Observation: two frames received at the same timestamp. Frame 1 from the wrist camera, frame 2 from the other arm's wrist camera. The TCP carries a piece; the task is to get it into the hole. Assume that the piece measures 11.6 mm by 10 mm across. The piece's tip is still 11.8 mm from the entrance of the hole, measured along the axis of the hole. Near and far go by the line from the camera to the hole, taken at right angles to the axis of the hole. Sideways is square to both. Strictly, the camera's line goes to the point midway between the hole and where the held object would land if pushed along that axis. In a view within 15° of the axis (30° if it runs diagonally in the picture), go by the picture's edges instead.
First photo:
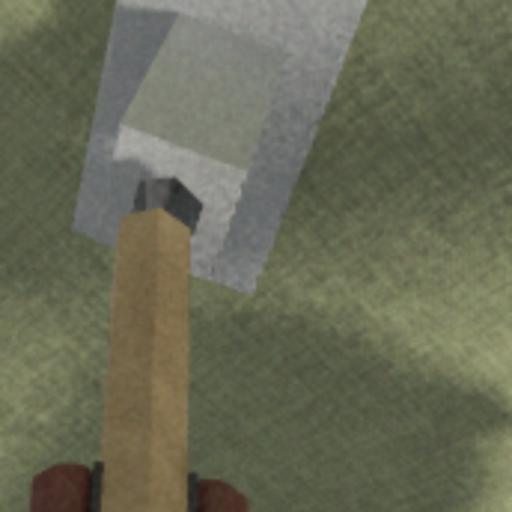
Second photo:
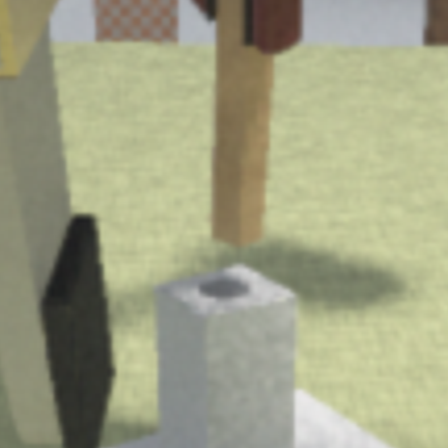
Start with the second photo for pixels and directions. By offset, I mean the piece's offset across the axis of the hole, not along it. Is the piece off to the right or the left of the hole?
It's off to the right.
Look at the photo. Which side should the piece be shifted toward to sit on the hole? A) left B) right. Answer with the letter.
A
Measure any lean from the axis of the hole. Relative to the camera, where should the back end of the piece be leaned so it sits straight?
Away from the camera
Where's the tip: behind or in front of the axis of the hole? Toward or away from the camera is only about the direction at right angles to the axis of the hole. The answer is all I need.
Behind
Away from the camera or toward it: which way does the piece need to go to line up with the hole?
toward
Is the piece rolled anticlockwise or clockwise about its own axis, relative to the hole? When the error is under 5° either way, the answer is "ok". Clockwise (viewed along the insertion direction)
ok
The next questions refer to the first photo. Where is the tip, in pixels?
(152, 237)
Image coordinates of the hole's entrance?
(166, 208)
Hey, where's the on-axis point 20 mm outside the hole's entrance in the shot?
(134, 284)
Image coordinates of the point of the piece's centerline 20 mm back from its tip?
(147, 342)
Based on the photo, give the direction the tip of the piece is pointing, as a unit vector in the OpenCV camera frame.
[-0.03, -0.84, 0.54]
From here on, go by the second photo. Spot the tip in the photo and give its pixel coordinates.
(236, 230)
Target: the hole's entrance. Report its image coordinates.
(225, 289)
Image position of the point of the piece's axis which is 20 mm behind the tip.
(240, 141)
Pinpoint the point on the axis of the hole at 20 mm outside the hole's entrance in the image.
(224, 192)
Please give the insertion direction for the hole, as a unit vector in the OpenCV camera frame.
[-0.04, 0.90, 0.42]
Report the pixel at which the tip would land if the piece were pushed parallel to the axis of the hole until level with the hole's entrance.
(236, 286)
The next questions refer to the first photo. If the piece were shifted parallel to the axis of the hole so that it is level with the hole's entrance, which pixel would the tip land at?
(170, 194)
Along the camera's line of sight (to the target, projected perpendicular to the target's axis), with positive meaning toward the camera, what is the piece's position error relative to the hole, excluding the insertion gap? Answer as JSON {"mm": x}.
{"mm": 2.7}
